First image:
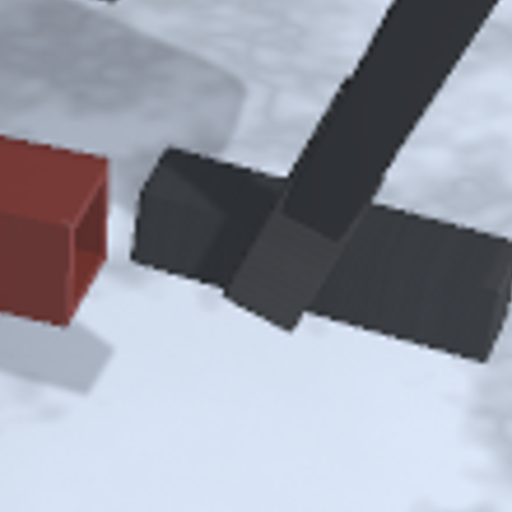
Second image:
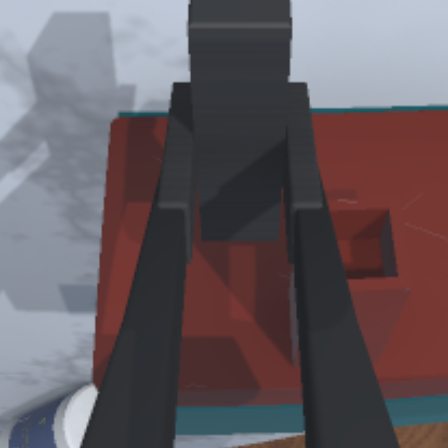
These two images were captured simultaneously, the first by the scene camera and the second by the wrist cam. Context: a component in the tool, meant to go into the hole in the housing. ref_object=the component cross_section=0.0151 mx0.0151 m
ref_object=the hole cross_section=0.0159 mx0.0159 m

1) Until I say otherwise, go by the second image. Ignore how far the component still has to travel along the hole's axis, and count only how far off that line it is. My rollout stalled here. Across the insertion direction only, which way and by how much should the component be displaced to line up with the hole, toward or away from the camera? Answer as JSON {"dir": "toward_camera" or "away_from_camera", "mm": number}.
{"dir": "toward_camera", "mm": 2.8}

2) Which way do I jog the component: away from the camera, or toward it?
toward

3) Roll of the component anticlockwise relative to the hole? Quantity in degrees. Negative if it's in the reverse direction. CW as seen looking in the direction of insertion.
-1.3

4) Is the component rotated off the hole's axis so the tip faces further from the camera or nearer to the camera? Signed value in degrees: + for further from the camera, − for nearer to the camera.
-4.4

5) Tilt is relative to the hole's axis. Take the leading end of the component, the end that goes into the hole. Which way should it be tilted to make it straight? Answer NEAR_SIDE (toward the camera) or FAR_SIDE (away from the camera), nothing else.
FAR_SIDE

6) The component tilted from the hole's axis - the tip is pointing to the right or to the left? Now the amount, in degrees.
0.7° right
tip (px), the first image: [147, 203]
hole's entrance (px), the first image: [88, 242]
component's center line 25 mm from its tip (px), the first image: [294, 244]
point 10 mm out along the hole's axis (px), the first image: [148, 256]
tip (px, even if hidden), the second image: [239, 211]
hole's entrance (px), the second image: [355, 243]
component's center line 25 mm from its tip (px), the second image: [239, 134]
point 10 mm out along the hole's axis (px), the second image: [361, 220]
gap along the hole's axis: 2.9 mm
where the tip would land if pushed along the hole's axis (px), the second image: [239, 217]
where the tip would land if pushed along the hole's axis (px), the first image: [130, 200]

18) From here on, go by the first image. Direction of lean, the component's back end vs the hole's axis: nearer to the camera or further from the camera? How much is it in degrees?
2.7° further

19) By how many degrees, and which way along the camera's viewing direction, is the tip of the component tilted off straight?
2.7° toward the camera
